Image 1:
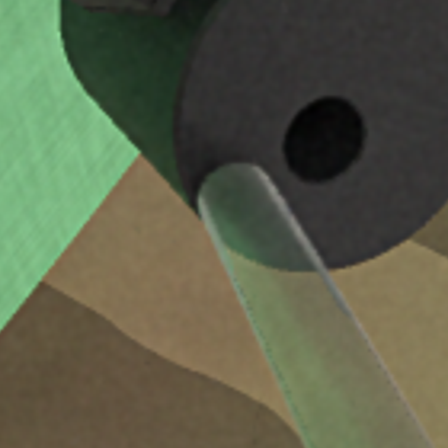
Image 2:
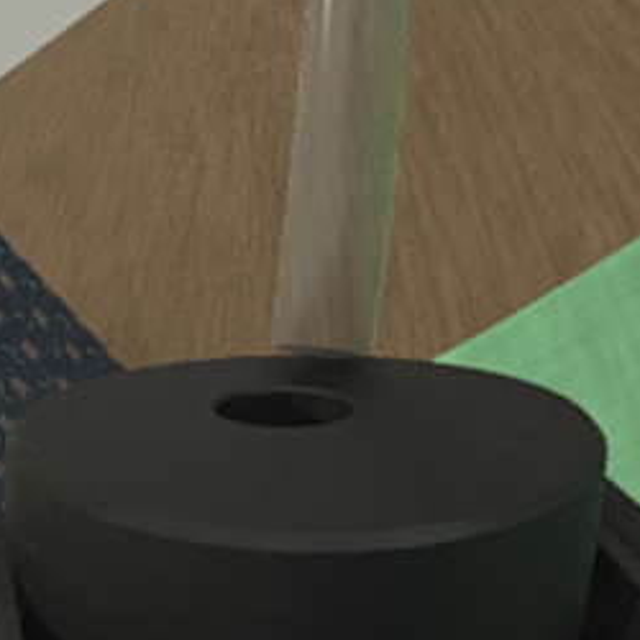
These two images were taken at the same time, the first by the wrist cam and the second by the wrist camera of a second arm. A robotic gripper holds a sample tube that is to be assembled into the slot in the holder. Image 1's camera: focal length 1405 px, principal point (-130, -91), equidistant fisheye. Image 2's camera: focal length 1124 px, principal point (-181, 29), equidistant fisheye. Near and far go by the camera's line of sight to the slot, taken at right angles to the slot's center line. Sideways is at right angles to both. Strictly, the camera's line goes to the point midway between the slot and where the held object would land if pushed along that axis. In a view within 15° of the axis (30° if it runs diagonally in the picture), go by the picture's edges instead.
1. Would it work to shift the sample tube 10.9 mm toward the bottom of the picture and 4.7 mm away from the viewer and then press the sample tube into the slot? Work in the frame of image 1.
Not yet. That move goes the wrong way. Tilt the sample tube's tail end 6° toward the top of the picture and 8° away from the viewer, pivoting on its leading end. Move the sample tube 10.9 mm toward the top of the picture and 4.7 mm away from the viewer. Then push it straight in.
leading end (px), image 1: (234, 196)
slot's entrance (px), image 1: (325, 140)
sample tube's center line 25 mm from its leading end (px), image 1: (286, 293)
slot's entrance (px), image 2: (284, 405)
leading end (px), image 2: (320, 351)
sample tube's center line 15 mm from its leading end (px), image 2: (344, 159)
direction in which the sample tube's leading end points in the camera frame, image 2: [-0.14, 0.98, -0.13]
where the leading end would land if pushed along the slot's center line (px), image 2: (319, 365)
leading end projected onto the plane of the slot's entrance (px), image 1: (231, 192)

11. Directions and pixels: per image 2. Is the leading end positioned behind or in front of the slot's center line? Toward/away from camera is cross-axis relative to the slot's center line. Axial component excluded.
behind
